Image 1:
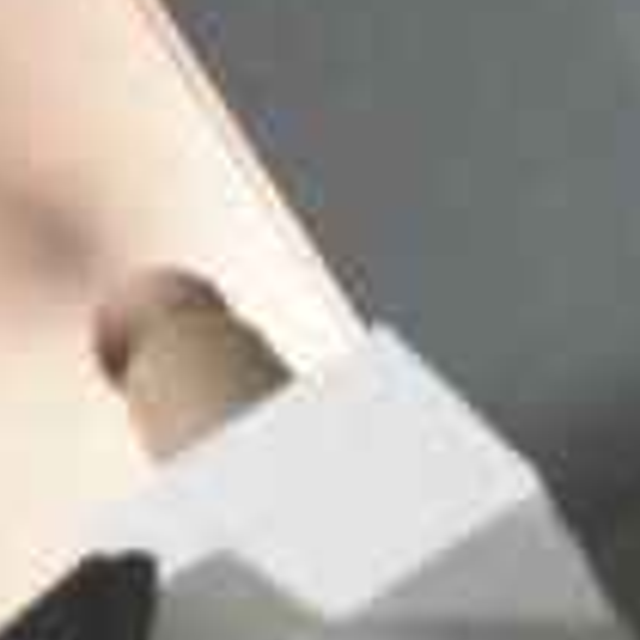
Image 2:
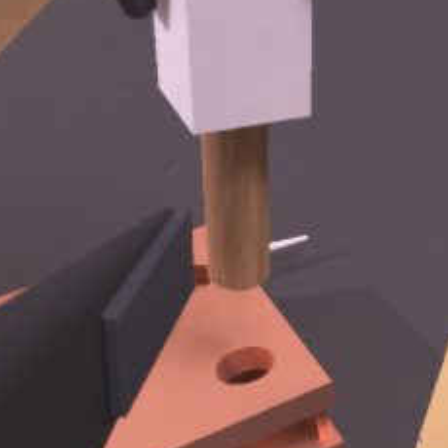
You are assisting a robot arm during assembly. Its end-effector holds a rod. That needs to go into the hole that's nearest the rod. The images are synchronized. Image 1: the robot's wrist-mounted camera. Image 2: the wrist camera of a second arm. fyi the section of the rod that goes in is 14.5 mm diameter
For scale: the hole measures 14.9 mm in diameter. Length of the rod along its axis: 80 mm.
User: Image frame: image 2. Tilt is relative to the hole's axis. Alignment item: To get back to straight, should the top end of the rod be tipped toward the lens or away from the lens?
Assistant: The top end should be tipped 4° away from the lens.
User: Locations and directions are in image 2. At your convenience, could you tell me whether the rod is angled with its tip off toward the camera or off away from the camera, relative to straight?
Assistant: Away
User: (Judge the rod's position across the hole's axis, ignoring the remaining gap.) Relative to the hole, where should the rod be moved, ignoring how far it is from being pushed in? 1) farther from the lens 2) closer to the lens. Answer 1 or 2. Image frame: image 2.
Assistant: 2
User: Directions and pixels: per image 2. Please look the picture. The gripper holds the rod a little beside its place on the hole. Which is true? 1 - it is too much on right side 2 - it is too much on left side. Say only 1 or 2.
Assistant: 1
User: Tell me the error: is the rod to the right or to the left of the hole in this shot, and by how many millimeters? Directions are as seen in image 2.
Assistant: To the right, 4.0 millimeters
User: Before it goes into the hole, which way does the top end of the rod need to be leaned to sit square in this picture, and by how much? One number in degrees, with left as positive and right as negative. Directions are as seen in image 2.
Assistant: 10°
